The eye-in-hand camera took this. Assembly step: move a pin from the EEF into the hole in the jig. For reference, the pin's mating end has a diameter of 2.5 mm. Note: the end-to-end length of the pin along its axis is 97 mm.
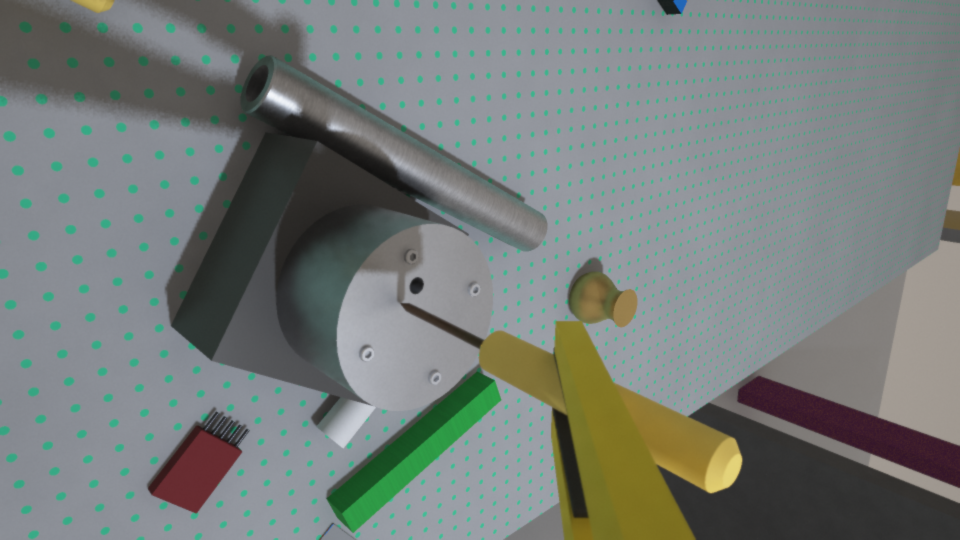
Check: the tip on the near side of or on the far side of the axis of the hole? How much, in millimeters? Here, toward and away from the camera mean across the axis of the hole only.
Near side, 2.8 mm
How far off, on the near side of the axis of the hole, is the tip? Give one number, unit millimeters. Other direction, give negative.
+2.8
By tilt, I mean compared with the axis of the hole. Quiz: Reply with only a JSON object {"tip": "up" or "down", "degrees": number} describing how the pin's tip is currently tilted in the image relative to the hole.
{"tip": "up", "degrees": 2}
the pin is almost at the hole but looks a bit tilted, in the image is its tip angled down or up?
its tip is angled up.
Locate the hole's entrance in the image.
(416, 285)
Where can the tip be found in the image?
(400, 303)
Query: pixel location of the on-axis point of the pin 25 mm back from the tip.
(459, 333)
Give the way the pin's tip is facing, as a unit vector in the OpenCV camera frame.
[-0.66, -0.25, 0.71]
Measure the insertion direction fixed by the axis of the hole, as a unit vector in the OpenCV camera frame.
[-0.67, -0.22, 0.71]
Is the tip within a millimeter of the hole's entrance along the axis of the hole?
Yes
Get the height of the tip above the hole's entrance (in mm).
0.2 mm
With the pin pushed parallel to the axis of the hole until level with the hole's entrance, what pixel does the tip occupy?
(400, 303)
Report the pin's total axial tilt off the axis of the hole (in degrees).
2°
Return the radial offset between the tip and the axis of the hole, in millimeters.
6.8 mm
